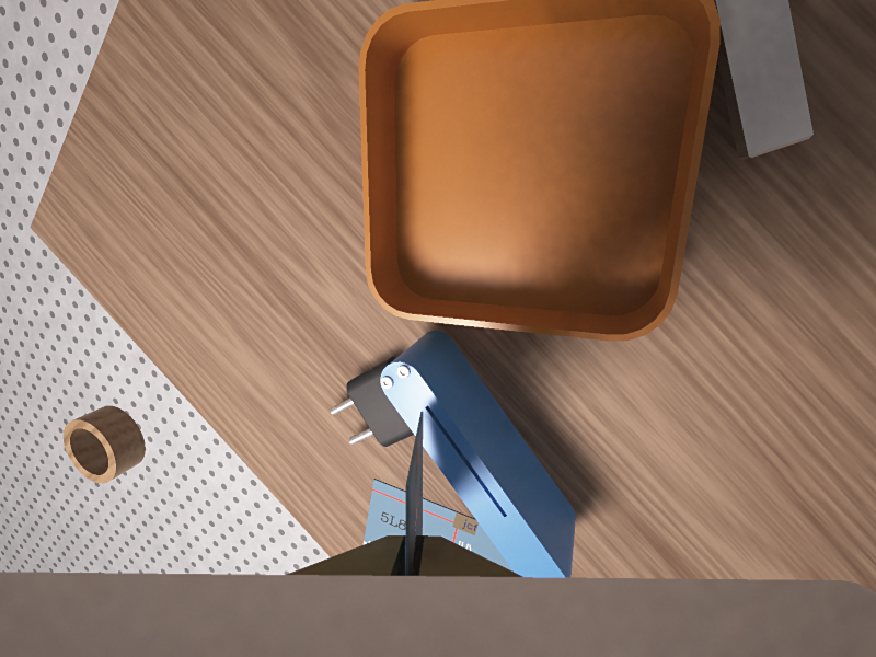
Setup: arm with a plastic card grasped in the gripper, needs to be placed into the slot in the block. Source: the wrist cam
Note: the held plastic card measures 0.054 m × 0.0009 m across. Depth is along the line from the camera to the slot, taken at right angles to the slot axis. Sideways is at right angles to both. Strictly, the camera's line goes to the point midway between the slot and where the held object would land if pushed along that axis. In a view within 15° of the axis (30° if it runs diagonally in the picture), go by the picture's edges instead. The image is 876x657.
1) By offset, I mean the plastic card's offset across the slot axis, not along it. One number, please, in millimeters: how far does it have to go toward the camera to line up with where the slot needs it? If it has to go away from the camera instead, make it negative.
+11 mm
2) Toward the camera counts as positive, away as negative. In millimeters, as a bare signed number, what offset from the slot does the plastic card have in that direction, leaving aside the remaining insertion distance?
-11
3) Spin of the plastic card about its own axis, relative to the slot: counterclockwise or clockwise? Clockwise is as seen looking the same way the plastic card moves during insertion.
clockwise
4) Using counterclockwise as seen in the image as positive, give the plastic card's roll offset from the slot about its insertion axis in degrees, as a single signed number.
-35
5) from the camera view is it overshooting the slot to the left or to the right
to the left
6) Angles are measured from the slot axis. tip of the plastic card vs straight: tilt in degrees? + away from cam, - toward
+23°
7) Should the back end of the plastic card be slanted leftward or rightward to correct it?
It should be slanted leftward.
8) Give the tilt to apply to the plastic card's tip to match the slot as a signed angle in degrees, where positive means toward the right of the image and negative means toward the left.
+9°
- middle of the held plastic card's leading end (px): (421, 479)
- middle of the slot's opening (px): (466, 461)
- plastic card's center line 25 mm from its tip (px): (419, 503)
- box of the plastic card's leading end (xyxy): [420, 414, 423, 544]
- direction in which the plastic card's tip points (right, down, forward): [0.01, 0.00, 1.00]
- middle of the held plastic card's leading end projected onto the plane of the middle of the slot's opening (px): (429, 466)
